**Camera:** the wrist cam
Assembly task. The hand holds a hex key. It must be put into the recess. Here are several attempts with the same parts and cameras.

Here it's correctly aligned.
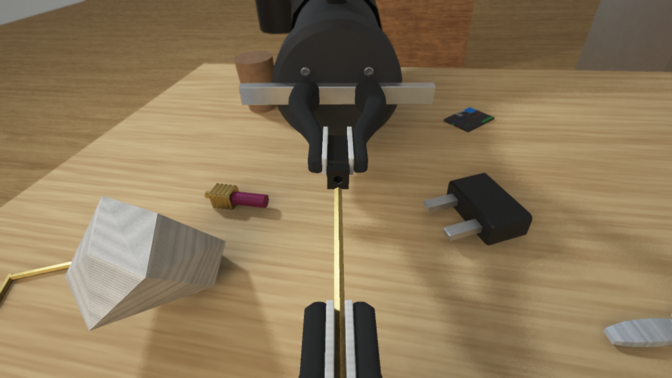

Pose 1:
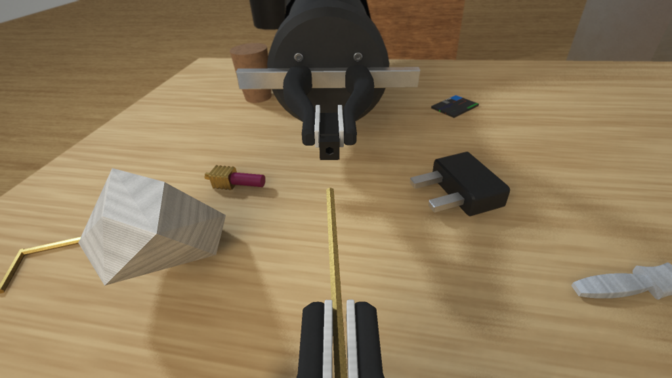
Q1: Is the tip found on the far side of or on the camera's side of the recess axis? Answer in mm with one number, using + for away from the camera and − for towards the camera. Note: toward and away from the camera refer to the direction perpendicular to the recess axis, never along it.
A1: 1.7

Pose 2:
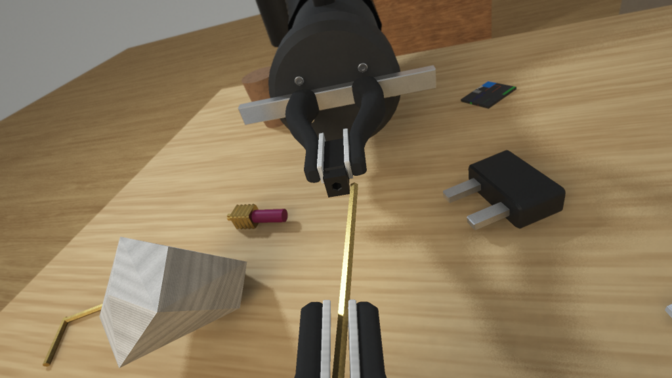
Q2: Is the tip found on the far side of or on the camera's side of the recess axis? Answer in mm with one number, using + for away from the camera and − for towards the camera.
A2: -1.4

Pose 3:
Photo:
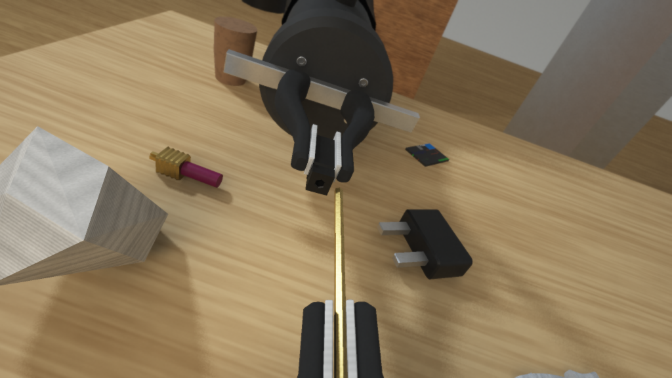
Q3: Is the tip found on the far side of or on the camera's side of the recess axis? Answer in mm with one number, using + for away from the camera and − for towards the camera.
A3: 2.6
